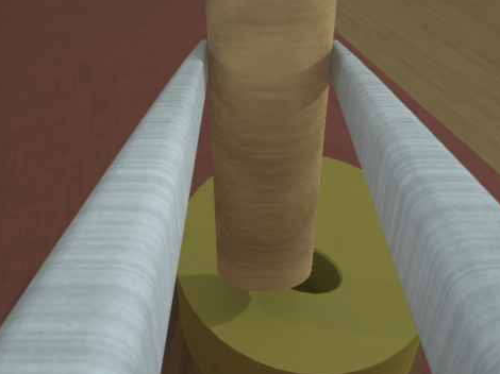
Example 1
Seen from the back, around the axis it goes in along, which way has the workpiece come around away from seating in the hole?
Counterclockwise
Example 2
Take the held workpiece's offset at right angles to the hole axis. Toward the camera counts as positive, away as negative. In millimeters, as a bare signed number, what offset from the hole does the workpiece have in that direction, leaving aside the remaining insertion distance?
14.3
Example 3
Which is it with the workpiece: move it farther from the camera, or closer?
Move it farther from the camera, 14.3 mm.
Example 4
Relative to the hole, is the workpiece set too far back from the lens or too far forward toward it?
Too far forward toward the lens, 14.3 mm.
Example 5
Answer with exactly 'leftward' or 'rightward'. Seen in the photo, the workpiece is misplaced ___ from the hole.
leftward
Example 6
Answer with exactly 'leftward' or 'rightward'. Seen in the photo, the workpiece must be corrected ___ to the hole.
rightward
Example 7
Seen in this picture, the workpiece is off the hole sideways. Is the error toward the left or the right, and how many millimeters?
Toward the left, 13.7 mm
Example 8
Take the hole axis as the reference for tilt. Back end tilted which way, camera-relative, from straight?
Away from the camera.
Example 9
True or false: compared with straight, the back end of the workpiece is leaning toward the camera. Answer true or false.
false
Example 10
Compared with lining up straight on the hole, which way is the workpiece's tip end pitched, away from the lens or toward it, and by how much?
Toward the lens, 2.3°
